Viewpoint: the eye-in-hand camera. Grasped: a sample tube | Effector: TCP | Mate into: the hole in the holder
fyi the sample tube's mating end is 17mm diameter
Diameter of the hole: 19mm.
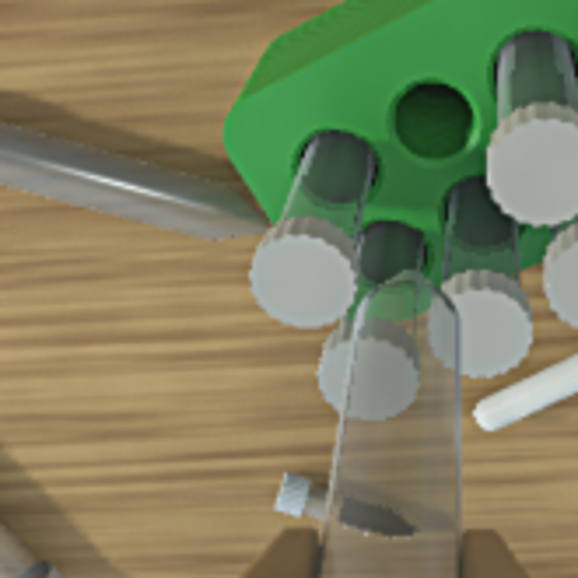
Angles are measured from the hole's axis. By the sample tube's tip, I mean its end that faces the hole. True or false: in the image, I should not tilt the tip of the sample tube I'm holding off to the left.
True
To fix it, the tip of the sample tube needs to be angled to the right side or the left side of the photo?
It needs to be angled to the right side.
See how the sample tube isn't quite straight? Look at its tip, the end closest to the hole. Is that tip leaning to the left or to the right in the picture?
Left
